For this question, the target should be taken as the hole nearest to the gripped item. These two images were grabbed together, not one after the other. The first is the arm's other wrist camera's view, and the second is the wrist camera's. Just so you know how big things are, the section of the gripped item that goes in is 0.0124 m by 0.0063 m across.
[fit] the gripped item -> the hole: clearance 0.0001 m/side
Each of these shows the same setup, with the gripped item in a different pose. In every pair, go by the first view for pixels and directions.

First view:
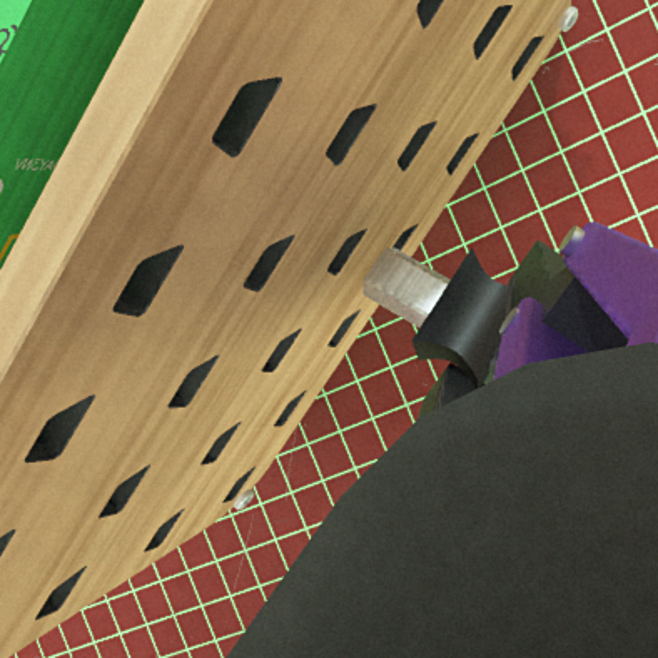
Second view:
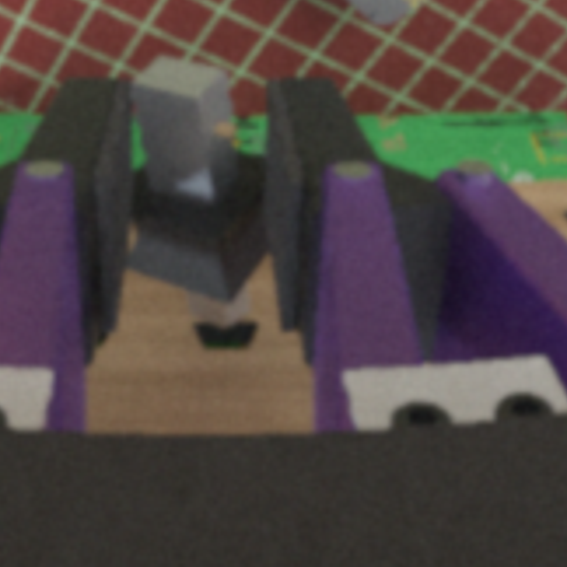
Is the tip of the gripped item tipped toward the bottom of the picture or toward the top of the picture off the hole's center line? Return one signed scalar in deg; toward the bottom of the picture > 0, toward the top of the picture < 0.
8
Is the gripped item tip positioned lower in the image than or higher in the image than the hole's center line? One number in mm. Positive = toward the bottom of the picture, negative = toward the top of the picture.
-2
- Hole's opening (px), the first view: (344, 253)
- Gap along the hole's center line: 8 mm

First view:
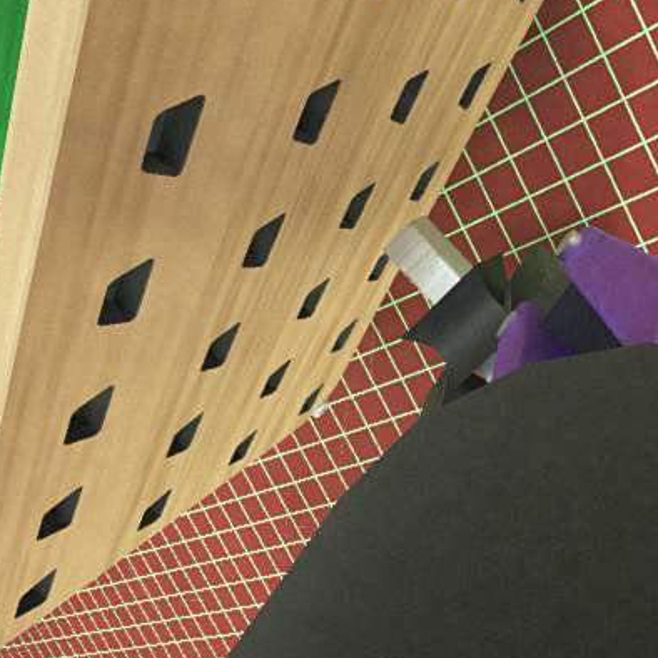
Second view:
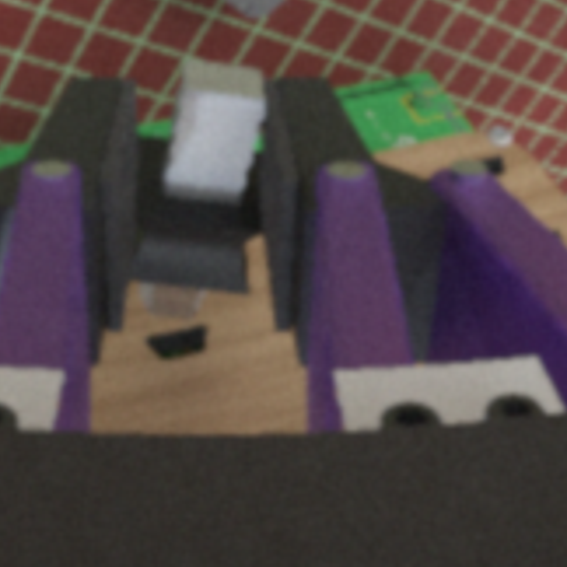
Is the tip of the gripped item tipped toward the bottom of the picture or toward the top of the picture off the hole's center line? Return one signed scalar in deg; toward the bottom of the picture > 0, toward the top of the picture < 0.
-9
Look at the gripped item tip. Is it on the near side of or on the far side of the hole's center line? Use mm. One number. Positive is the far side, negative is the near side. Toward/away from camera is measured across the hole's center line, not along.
0
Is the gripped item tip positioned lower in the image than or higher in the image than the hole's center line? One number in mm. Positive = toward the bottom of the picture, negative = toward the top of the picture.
-2
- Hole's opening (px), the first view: (355, 208)
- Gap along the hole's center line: 11 mm
